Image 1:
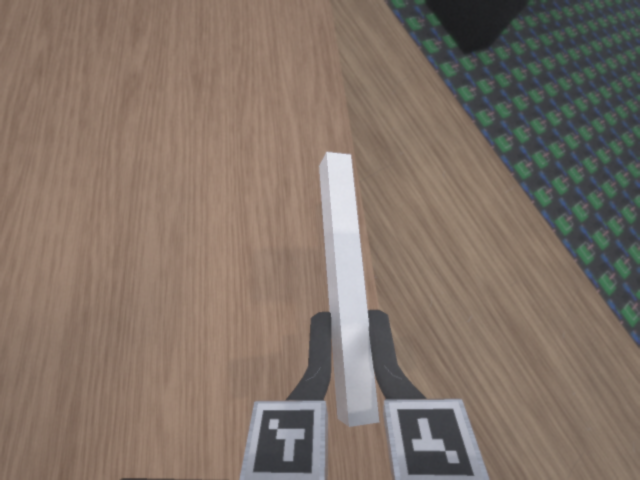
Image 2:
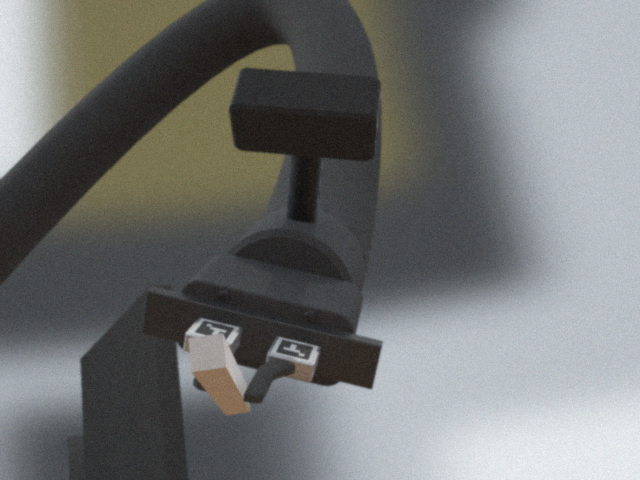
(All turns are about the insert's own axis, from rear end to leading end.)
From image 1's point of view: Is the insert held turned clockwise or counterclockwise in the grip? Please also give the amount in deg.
Clockwise, 22.3°

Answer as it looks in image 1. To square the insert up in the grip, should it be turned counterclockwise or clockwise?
Counterclockwise
